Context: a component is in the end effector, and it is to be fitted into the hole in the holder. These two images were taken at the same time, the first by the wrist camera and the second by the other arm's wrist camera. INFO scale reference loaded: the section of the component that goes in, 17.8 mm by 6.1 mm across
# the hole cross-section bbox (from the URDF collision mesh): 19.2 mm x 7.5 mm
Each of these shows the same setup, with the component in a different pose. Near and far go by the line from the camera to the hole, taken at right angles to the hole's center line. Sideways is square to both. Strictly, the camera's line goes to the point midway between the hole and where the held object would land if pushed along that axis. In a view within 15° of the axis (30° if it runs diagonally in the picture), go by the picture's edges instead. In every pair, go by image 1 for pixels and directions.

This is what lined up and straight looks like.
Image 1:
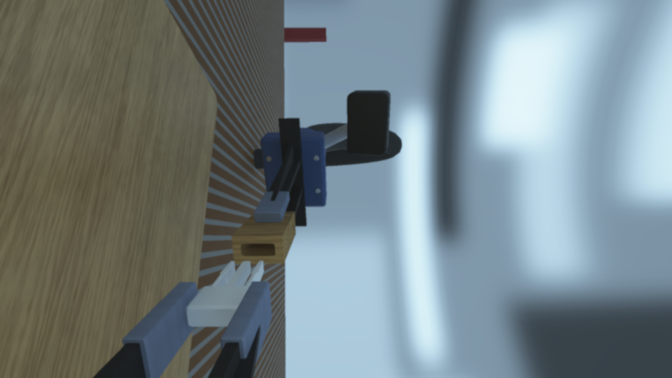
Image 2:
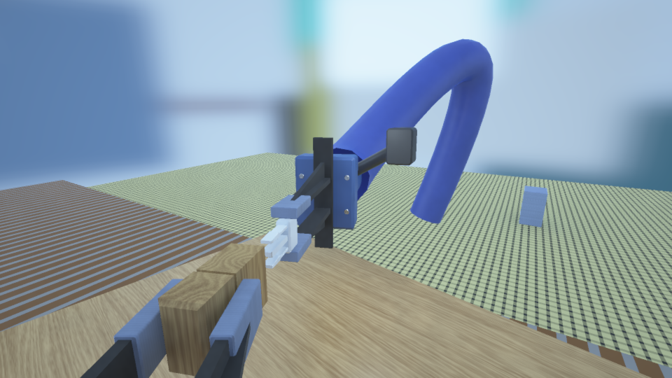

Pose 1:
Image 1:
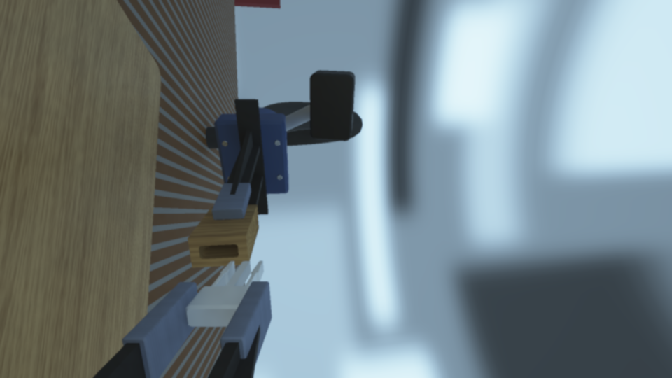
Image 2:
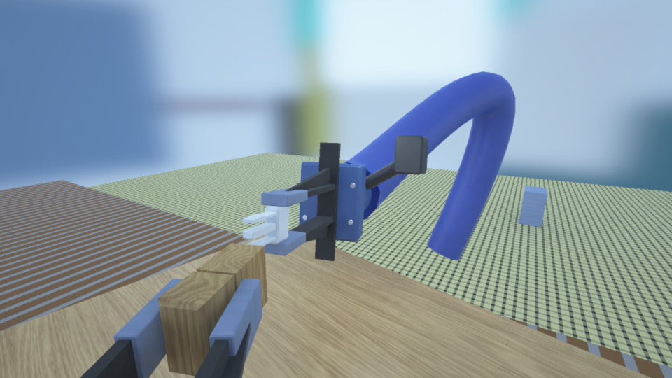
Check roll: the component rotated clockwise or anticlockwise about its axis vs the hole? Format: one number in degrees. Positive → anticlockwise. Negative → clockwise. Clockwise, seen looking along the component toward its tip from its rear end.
1
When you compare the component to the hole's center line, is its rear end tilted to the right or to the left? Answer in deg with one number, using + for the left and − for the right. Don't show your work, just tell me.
9
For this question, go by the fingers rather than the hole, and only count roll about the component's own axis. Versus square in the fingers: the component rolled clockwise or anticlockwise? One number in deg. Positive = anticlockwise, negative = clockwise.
0
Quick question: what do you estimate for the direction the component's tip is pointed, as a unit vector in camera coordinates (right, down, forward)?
[0.02, -0.23, 0.97]

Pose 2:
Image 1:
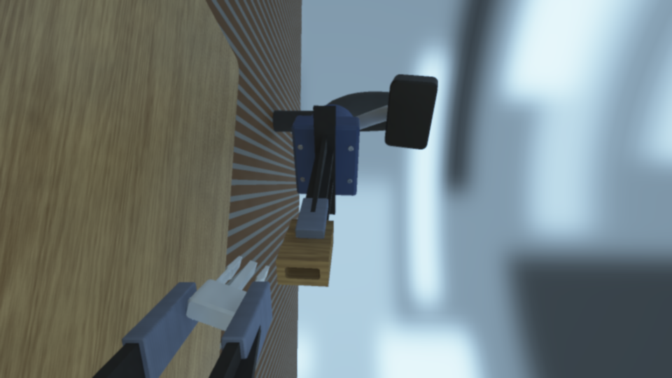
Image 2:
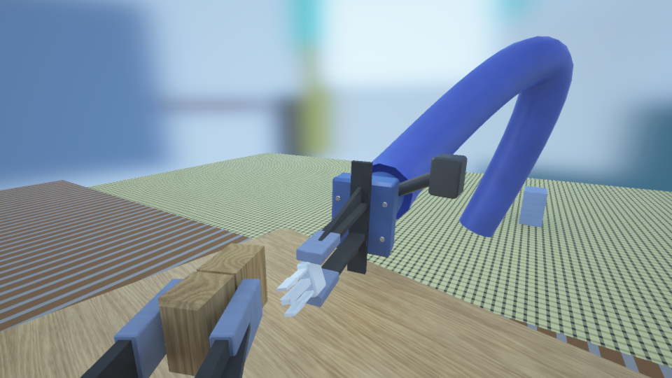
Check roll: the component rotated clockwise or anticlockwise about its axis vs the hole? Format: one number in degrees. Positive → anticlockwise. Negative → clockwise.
-17
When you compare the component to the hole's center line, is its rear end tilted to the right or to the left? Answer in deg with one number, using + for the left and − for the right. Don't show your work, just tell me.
6
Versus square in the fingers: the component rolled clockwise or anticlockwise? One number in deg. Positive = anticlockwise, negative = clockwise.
-19
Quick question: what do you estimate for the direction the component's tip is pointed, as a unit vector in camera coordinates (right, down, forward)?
[0.10, -0.23, 0.97]

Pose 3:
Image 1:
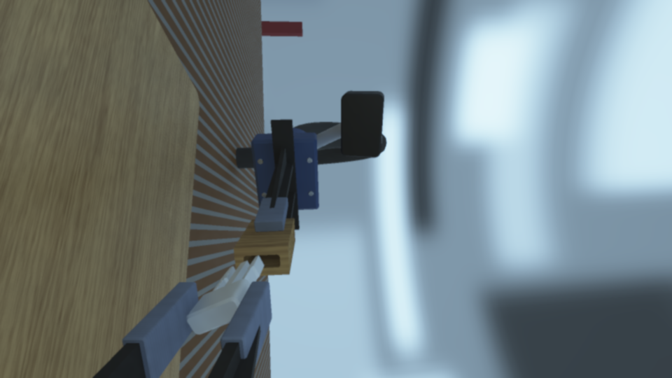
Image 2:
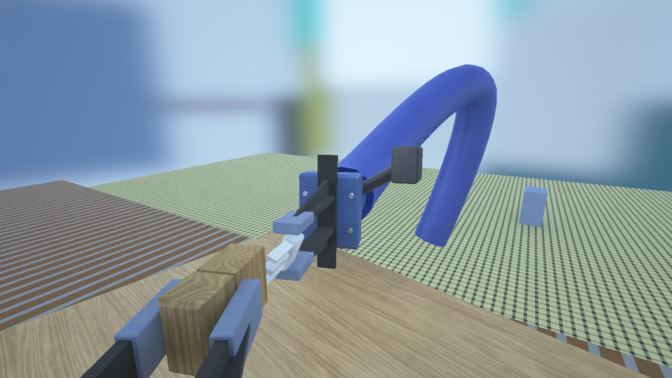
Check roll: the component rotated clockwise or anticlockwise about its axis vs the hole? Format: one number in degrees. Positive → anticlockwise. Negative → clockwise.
23
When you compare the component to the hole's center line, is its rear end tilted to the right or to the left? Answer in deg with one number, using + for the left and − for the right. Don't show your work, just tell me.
4
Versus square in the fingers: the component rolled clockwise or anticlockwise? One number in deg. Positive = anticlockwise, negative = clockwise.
23
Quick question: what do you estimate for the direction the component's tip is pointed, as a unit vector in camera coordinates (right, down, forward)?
[0.02, -0.23, 0.97]

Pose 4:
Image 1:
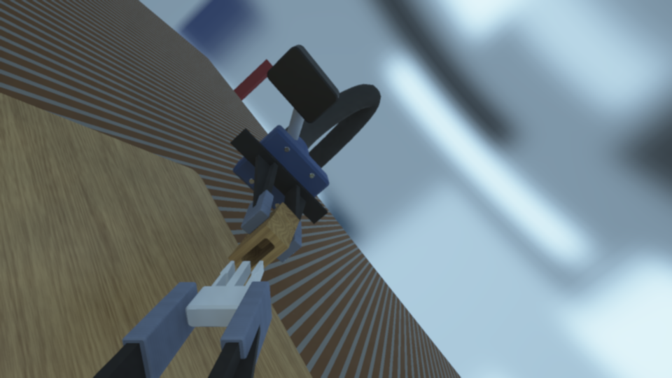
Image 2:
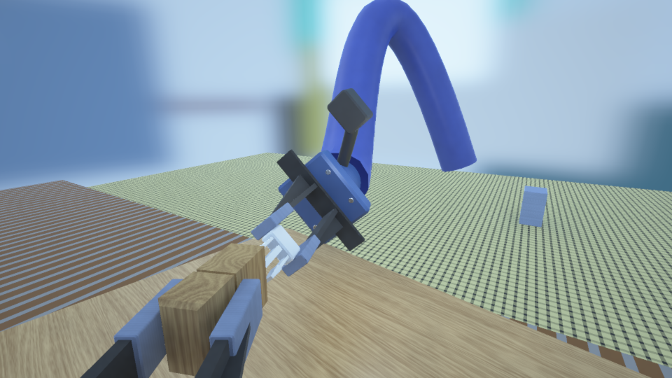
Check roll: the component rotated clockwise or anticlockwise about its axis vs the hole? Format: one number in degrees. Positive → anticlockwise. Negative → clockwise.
-40
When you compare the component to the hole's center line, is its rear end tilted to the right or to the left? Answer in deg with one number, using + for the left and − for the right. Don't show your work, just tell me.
0
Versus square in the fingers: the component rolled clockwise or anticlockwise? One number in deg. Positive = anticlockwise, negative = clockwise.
0
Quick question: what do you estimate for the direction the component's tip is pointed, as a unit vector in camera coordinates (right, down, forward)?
[0.02, -0.23, 0.97]
